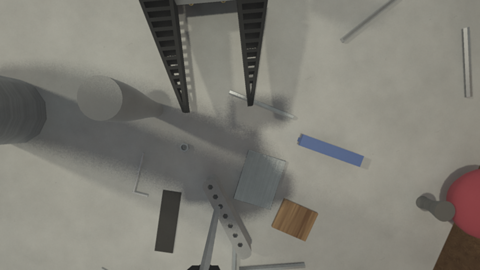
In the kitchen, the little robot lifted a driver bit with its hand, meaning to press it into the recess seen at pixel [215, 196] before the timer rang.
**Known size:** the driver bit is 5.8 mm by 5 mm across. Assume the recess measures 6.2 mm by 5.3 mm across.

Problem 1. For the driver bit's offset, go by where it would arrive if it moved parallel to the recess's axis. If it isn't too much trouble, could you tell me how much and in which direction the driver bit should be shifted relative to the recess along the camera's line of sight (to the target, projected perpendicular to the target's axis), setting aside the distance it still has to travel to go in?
2.7 mm away from the camera

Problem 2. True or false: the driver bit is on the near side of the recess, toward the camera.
True

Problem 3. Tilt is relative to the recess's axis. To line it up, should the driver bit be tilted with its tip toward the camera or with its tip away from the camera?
Tilt it 2° with its tip away from the camera.

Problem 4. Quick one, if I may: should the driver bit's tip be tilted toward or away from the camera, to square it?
Away

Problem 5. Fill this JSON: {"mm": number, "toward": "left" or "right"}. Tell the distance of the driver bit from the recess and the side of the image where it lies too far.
{"mm": 5.1, "toward": "right"}

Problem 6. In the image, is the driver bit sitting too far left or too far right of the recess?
Right
